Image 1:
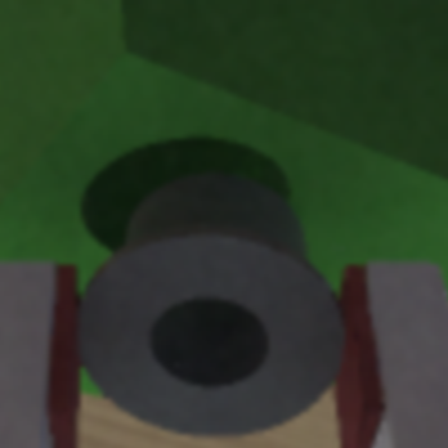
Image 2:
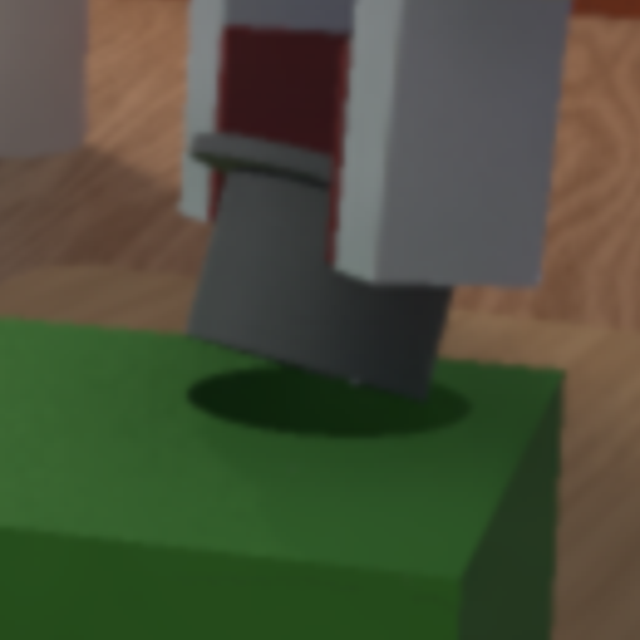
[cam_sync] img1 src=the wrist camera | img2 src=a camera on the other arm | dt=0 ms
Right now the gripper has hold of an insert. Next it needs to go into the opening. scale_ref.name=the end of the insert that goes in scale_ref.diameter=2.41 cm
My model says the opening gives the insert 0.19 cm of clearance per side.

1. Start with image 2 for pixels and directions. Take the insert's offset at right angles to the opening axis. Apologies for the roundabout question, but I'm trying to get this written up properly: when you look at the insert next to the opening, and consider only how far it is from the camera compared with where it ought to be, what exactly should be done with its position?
Move it farther from the camera

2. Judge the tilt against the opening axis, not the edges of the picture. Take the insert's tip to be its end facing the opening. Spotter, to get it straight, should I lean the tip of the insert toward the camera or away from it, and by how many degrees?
Away from the camera, 15.0°

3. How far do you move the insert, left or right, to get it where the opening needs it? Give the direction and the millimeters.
2.5 mm right

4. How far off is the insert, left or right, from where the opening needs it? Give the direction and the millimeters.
2.5 mm left

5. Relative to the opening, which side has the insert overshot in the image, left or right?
Left

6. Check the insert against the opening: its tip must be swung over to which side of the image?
Right
